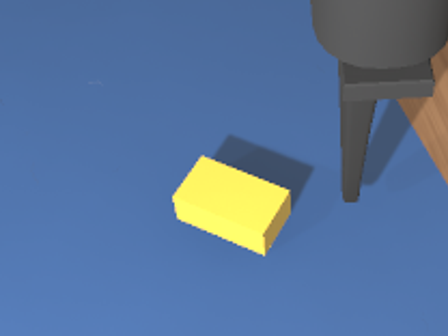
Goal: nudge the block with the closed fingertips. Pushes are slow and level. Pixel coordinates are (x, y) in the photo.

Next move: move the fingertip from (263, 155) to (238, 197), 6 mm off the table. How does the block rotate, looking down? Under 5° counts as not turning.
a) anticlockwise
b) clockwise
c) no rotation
c
